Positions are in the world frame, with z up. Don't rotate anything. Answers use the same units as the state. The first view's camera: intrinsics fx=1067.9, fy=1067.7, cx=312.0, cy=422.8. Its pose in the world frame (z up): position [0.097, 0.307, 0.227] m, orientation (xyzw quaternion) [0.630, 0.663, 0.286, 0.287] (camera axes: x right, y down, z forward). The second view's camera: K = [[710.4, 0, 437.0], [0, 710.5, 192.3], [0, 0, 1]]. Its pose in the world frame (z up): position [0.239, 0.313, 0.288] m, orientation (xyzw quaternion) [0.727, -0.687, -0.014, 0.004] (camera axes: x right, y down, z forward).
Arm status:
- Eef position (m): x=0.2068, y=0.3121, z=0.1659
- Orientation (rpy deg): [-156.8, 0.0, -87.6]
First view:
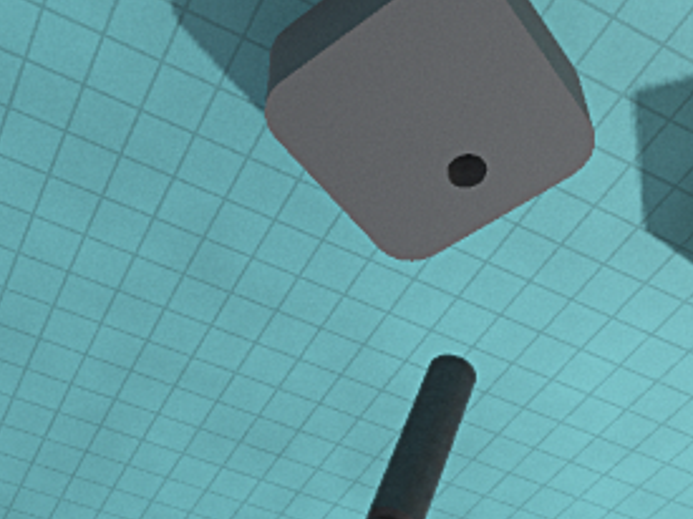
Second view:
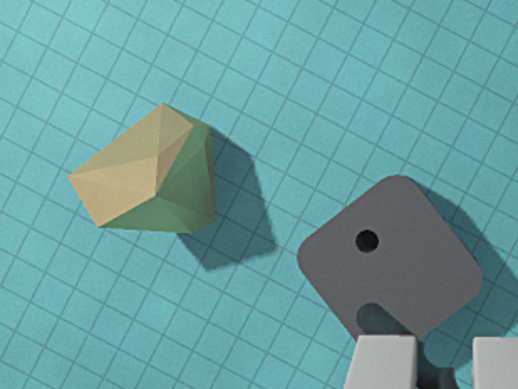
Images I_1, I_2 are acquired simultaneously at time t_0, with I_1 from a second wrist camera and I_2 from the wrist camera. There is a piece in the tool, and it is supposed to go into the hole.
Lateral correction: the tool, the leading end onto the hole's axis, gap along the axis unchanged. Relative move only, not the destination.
x=0.0114, y=0.0087, z=0.0000

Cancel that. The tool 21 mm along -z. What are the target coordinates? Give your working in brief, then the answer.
Now at x=0.2068, y=0.3121, z=0.1659
Move by x=0.0000, y=0.0000, z=-0.0210
x: 0.2068 + 0.0000 = 0.2068
y: 0.3121 + 0.0000 = 0.3121
z: 0.1659 - 0.0210 = 0.1449
So: x=0.2068, y=0.3121, z=0.1449
